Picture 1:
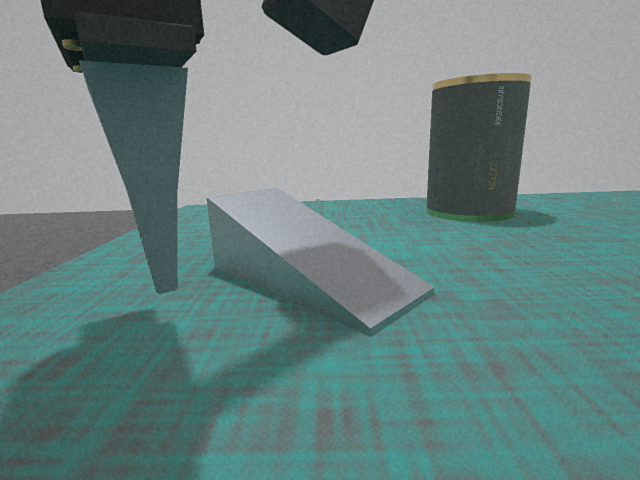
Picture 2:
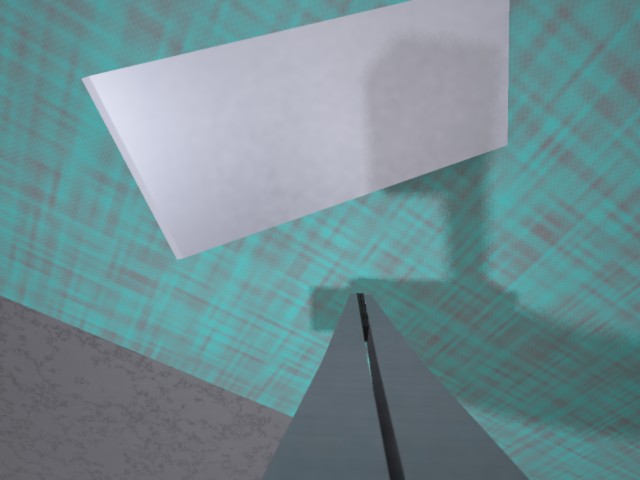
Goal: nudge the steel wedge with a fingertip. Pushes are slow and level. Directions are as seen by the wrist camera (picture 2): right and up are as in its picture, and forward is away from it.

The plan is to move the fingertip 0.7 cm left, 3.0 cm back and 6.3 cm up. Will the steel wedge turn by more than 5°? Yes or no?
Yes

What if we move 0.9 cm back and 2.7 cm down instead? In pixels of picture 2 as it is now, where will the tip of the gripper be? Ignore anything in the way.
(362, 376)

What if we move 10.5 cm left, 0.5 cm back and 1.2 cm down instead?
(89, 334)

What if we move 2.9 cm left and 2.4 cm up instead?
(287, 241)
